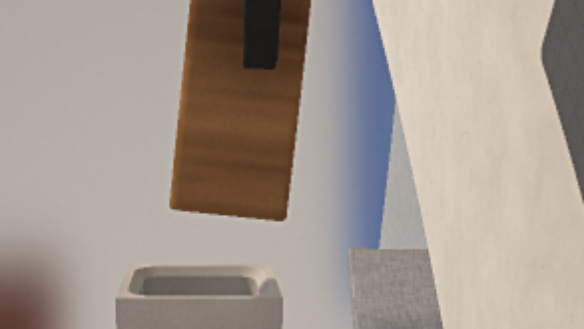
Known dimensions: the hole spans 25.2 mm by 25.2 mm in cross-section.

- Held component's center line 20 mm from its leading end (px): [236, 113]
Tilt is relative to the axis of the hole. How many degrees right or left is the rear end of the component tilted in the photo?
5.9° right.
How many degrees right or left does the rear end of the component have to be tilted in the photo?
5.9° left.
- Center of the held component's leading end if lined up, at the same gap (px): [199, 207]
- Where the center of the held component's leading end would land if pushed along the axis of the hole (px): [225, 282]
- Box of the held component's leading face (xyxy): [170, 197, 285, 222]
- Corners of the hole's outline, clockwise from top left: [144, 267], [254, 267], [262, 293], [136, 293]
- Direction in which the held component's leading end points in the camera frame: [-0.10, 0.96, 0.25]
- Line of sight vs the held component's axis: 83.1 degrees
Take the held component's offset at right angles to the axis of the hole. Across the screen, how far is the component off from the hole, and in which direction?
5.6 mm to the right
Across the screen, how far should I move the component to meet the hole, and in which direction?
5.6 mm to the left
